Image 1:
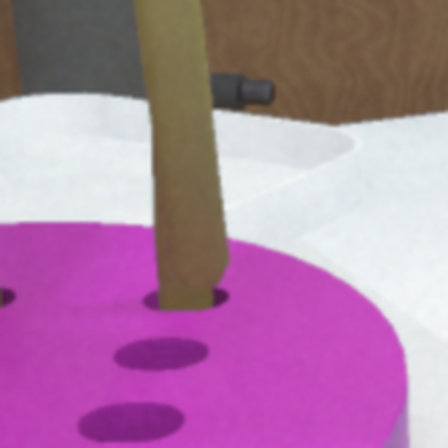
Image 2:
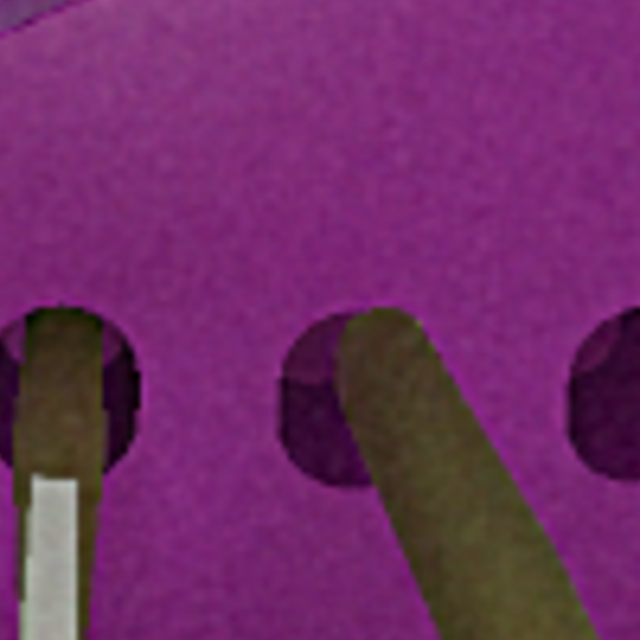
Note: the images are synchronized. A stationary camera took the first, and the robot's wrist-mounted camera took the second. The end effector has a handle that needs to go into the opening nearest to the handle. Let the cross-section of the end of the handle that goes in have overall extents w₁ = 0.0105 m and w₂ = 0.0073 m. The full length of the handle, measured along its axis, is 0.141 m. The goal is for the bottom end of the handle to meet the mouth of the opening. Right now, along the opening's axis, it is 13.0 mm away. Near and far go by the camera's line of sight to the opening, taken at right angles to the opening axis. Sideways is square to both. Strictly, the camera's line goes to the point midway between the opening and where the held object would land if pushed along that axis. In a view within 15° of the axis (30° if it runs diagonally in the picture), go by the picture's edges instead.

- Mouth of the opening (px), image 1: (161, 353)
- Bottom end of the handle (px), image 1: (202, 283)
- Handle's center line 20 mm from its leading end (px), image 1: (188, 172)
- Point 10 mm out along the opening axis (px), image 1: (157, 300)
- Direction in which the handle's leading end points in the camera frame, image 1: [0.09, 0.93, 0.34]
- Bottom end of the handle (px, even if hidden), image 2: (374, 352)
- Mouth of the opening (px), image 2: (355, 401)
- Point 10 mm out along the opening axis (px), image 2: (370, 434)
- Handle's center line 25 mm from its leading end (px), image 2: (428, 459)
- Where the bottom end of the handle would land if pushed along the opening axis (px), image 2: (355, 314)
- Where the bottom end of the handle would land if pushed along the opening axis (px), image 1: (207, 352)
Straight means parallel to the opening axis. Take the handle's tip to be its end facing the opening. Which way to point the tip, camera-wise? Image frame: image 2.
Away from the camera.
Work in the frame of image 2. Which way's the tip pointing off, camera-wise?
Toward the camera.
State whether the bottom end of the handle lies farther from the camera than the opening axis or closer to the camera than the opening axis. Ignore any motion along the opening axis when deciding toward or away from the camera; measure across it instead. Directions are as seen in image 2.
Closer
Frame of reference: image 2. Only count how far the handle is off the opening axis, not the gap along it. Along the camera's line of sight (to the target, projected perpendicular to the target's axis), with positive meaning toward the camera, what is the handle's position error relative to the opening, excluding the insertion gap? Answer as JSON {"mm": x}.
{"mm": 7.5}
